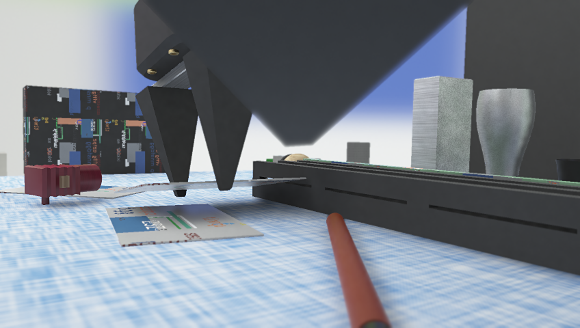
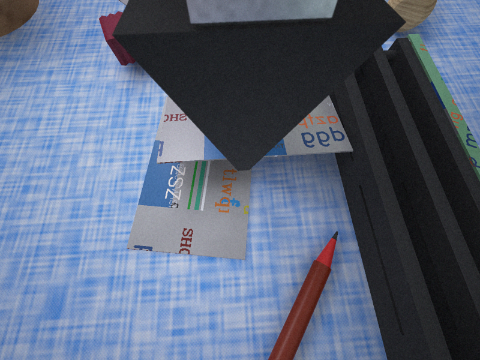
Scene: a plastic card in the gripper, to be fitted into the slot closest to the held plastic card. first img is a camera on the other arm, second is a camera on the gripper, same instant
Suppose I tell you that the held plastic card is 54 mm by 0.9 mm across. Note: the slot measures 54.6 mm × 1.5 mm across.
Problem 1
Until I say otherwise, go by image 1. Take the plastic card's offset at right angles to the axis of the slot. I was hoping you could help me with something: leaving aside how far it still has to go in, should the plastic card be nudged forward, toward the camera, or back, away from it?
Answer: forward
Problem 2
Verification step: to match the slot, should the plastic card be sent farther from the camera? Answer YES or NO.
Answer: NO
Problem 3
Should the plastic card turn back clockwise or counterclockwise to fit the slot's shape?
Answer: clockwise
